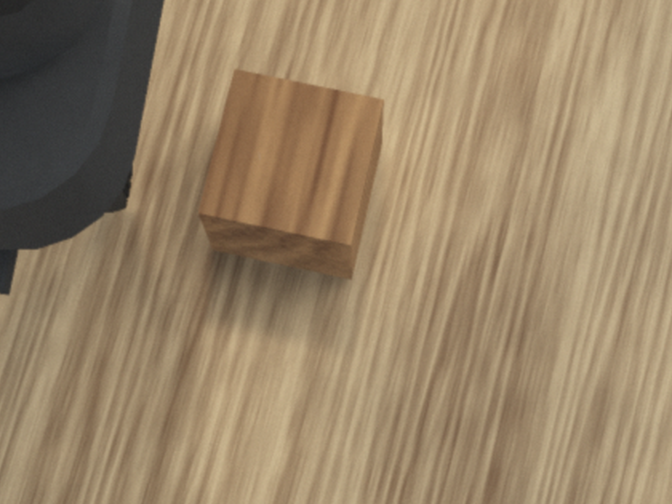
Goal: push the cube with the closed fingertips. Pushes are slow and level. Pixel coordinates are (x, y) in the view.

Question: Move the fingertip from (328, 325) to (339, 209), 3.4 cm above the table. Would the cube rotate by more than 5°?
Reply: Yes
